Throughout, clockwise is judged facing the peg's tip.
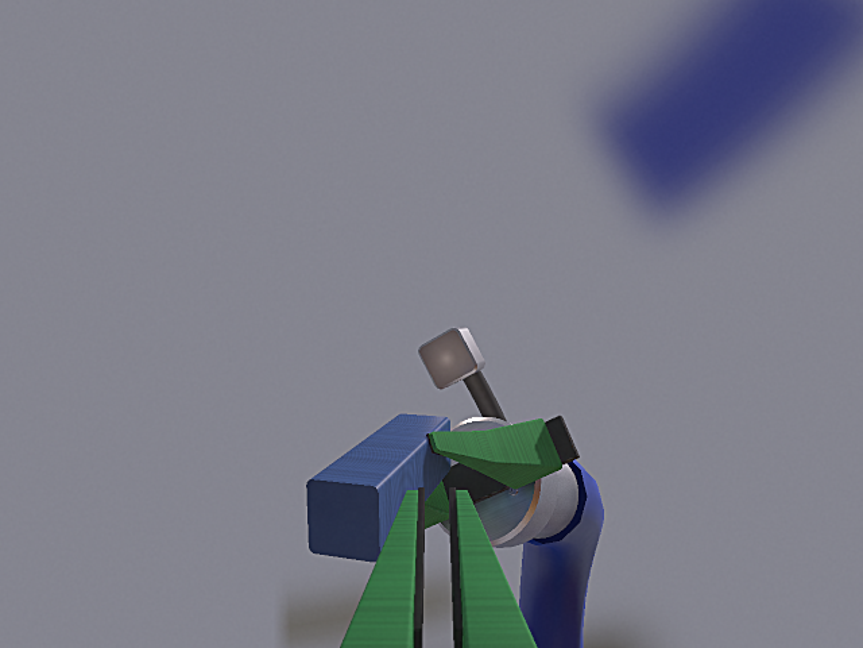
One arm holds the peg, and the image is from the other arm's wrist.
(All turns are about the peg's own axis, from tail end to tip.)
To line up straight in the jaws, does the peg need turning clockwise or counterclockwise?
Counterclockwise

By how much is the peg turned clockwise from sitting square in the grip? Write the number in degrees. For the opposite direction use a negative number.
29
